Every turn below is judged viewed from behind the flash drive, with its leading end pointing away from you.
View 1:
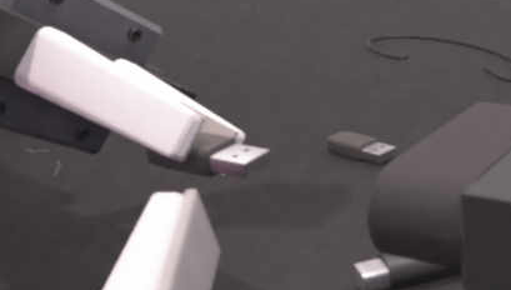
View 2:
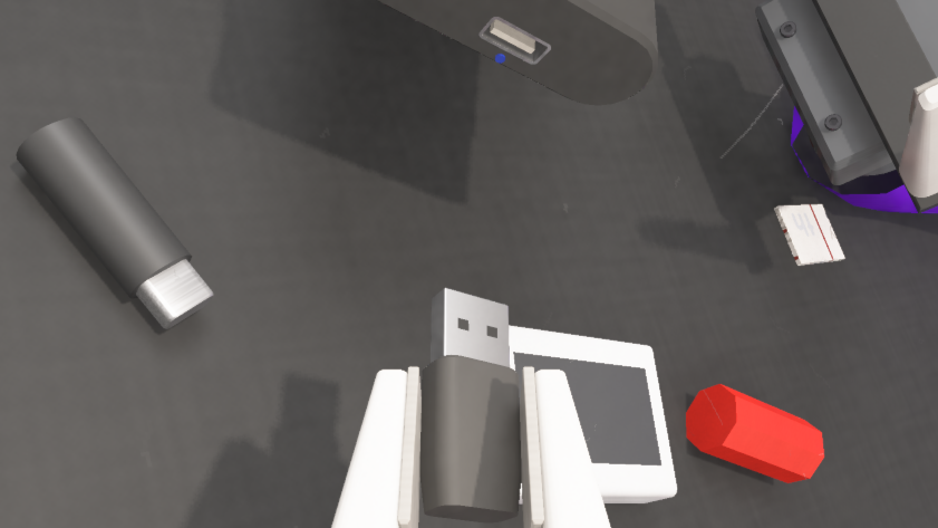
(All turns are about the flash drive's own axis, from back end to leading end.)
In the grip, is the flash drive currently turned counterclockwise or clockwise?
Clockwise
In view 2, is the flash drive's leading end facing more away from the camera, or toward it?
Away
